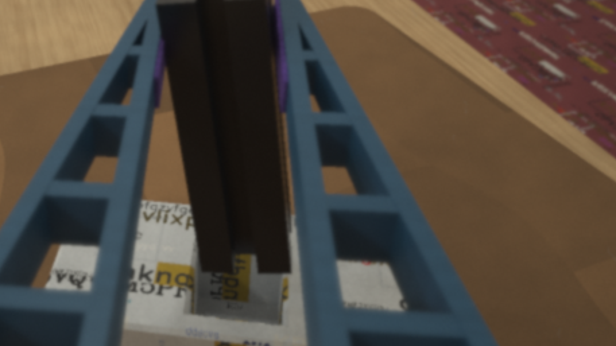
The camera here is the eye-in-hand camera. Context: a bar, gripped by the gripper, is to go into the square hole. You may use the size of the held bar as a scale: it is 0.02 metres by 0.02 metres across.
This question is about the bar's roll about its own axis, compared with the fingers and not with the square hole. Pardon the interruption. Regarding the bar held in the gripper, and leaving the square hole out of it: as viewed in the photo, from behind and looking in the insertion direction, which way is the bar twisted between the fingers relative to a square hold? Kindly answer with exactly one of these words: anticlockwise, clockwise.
clockwise

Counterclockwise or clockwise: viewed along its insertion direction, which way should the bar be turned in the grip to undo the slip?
It should be turned counterclockwise in the grip.

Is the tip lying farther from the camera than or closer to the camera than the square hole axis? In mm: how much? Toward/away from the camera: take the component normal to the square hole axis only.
Farther, 1.9 mm

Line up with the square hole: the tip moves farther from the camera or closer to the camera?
Closer

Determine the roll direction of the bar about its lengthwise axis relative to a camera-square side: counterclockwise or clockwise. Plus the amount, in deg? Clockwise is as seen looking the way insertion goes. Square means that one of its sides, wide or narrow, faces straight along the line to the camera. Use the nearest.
Clockwise, 8°

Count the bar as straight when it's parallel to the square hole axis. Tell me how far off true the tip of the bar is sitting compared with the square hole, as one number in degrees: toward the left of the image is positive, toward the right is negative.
-8°

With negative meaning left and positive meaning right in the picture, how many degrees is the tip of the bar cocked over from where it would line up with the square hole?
8°

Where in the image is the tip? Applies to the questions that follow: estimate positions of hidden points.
(248, 240)

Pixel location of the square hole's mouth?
(238, 279)

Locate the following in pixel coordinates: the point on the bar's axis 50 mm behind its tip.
(224, 57)

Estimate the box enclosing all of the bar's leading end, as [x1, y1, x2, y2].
[201, 211, 291, 274]

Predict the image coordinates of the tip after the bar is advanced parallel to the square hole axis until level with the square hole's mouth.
(246, 274)

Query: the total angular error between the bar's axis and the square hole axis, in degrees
8°
